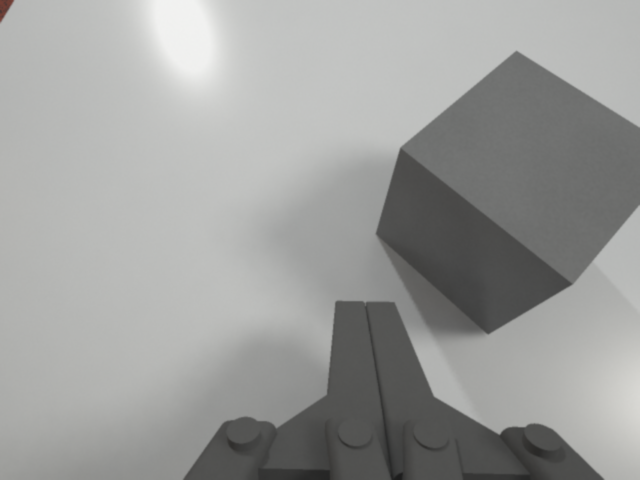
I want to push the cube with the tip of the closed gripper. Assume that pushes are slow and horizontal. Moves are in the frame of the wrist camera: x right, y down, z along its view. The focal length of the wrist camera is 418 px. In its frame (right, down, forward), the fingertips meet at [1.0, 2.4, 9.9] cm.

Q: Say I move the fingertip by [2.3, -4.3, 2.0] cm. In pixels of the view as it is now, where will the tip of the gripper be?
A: [437, 172]

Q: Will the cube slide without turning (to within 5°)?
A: No
